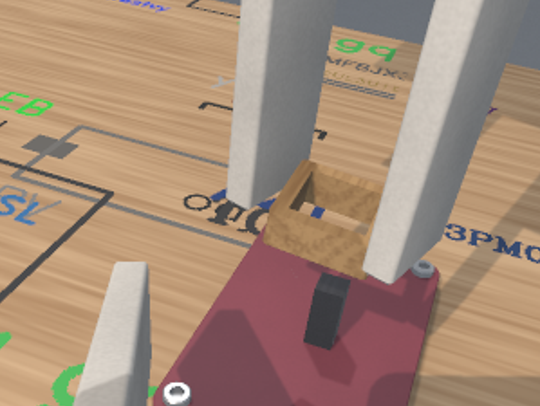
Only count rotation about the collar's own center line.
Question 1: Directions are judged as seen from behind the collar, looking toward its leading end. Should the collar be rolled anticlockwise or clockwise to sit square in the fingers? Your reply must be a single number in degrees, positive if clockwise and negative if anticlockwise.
17.9
